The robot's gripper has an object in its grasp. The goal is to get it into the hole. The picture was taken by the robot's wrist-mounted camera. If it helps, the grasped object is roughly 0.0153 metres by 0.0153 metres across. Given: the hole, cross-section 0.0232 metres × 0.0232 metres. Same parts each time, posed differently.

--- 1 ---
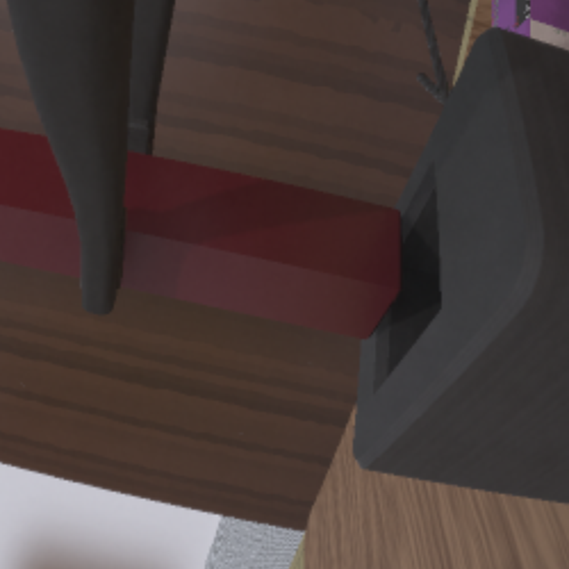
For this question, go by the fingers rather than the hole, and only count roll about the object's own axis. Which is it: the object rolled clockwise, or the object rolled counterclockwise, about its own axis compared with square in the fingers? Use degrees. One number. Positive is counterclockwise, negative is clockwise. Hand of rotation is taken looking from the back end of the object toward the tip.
0

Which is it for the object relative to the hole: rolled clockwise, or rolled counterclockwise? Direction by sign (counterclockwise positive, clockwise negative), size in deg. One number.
0

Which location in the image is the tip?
(387, 276)

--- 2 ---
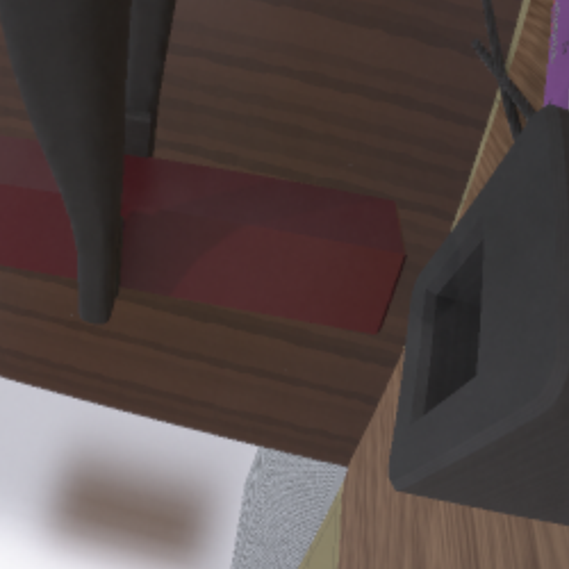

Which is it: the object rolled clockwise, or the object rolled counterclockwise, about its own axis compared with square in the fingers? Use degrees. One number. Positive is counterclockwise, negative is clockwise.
19

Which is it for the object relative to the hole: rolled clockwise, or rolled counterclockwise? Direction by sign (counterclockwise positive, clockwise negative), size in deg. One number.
27

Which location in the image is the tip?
(390, 267)

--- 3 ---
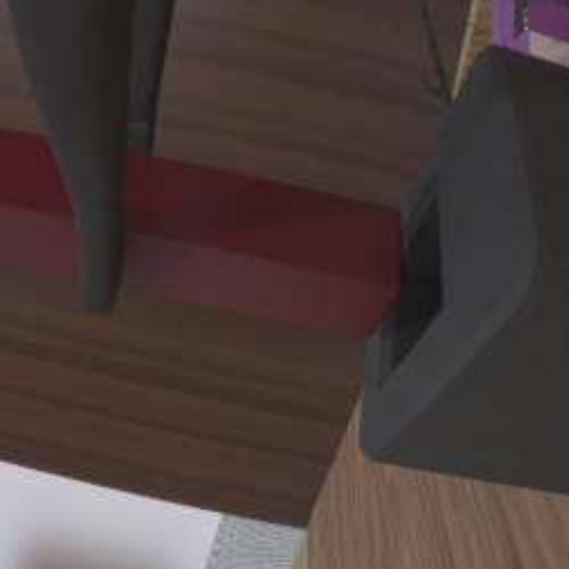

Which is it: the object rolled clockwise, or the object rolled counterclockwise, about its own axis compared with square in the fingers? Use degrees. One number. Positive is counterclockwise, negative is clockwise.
0

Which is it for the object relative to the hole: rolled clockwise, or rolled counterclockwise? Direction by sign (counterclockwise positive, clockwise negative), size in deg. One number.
0

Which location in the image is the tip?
(387, 276)

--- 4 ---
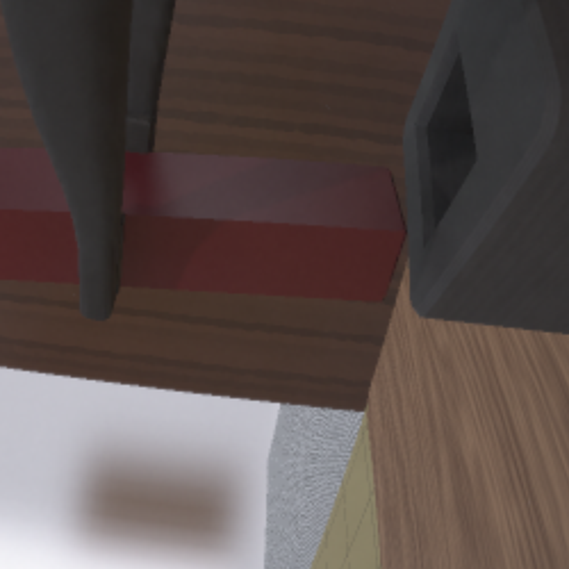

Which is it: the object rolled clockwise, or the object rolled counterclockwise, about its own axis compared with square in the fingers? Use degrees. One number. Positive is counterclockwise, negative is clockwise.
10

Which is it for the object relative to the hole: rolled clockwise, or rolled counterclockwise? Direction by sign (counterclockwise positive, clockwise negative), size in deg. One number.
18

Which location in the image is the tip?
(389, 234)

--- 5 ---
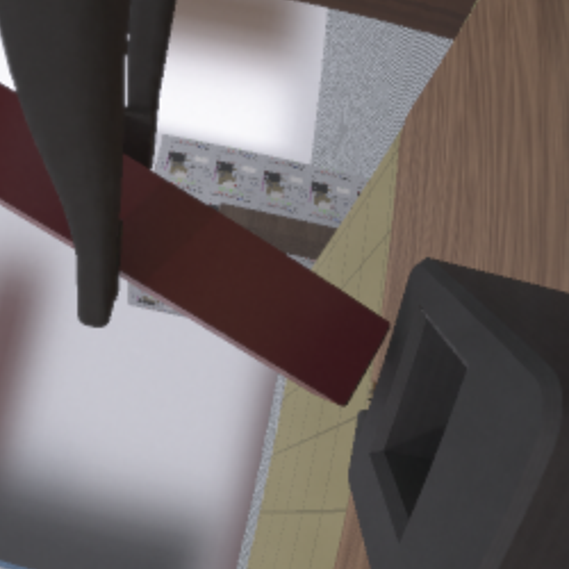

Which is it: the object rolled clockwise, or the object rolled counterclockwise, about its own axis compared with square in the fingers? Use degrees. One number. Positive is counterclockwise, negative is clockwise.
-31

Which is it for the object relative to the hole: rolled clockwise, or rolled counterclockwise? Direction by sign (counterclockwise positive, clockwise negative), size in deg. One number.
19

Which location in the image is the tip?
(353, 362)

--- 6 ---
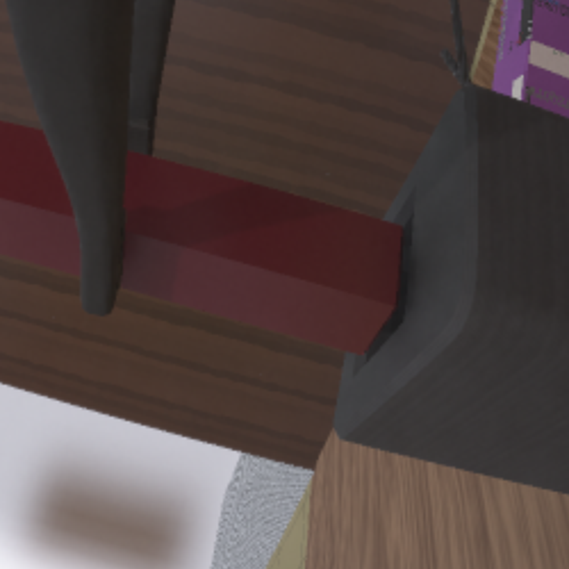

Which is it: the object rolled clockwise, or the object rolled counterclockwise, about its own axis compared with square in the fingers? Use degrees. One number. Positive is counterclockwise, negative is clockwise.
0

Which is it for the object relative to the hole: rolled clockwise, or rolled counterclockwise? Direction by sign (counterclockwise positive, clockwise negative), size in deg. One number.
6

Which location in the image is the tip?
(386, 292)

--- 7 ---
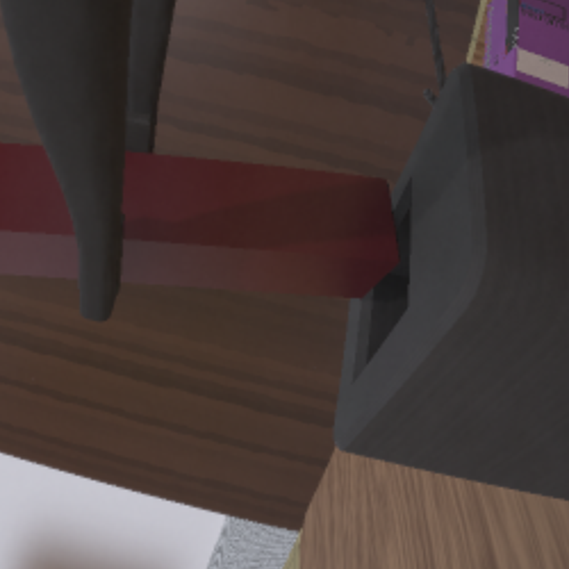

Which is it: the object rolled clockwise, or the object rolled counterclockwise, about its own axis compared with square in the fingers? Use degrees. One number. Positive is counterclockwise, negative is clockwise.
-8

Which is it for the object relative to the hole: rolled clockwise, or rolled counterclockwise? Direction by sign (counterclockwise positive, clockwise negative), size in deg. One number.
-8

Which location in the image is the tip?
(377, 240)

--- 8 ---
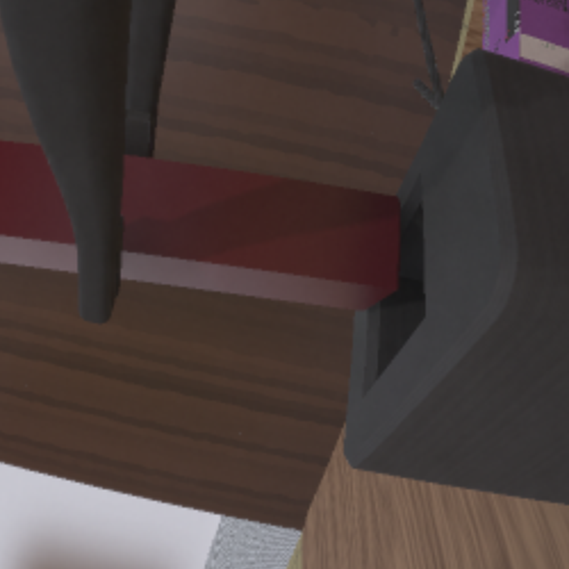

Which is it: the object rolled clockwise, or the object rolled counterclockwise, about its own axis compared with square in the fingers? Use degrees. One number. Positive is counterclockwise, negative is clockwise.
-18

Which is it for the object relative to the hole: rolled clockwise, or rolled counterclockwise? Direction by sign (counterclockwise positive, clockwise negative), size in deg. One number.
-18

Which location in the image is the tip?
(384, 256)
